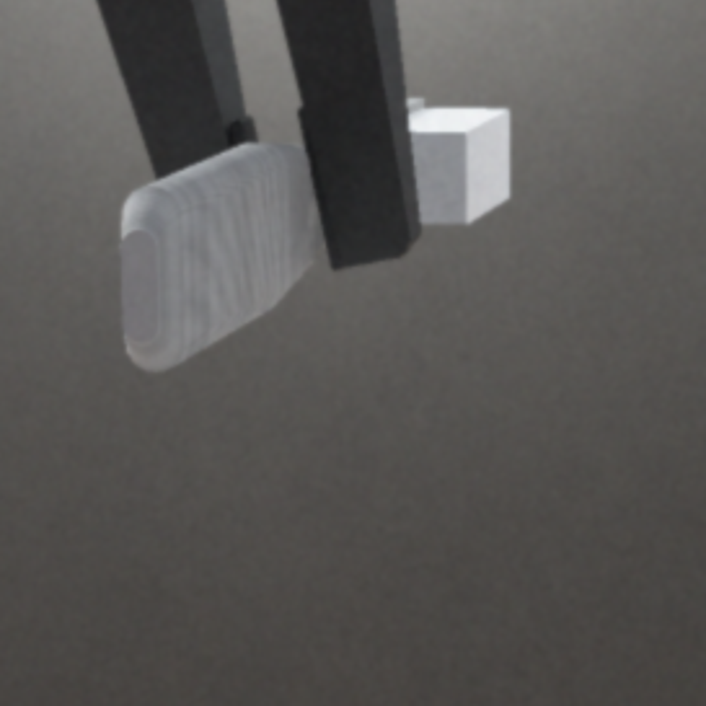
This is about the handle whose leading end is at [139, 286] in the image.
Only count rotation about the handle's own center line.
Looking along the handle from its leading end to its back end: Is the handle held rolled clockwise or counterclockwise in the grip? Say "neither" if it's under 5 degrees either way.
Clockwise

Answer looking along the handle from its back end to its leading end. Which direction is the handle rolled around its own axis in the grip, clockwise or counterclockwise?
Counterclockwise
